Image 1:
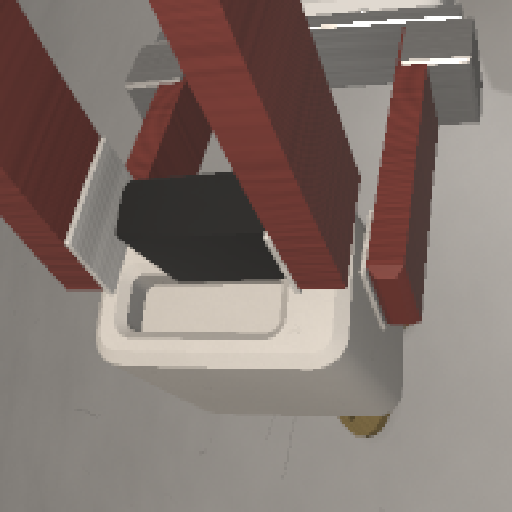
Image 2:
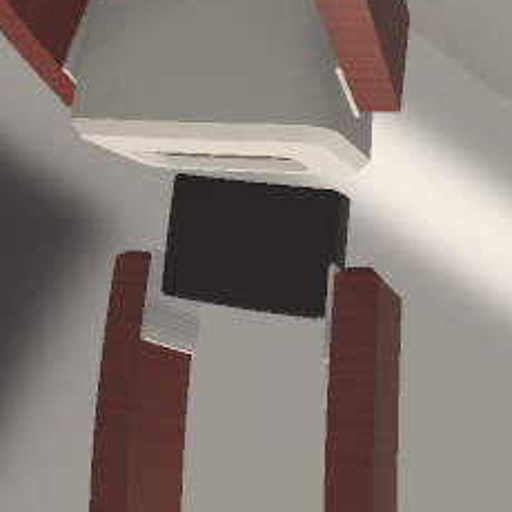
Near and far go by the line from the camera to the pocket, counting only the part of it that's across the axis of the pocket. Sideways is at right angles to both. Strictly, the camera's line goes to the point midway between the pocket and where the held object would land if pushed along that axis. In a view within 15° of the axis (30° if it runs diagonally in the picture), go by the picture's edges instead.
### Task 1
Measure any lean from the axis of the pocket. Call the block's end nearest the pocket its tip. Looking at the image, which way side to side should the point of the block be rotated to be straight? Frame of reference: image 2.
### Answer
Left
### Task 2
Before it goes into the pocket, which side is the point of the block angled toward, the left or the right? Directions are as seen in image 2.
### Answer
It's angled toward the right.
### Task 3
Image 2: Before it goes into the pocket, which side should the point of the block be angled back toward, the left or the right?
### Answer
It should be angled back toward the left.
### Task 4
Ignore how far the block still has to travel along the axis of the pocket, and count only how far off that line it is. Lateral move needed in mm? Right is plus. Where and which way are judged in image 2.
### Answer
-9 mm
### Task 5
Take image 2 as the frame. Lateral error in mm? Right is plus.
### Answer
9 mm
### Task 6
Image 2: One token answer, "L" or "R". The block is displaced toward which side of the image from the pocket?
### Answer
R
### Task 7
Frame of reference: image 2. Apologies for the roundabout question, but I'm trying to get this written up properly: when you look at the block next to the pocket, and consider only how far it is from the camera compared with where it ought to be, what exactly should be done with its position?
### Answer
Move it farther from the camera
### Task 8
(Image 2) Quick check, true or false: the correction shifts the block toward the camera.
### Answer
False
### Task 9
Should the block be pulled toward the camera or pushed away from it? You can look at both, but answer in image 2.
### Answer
pushed
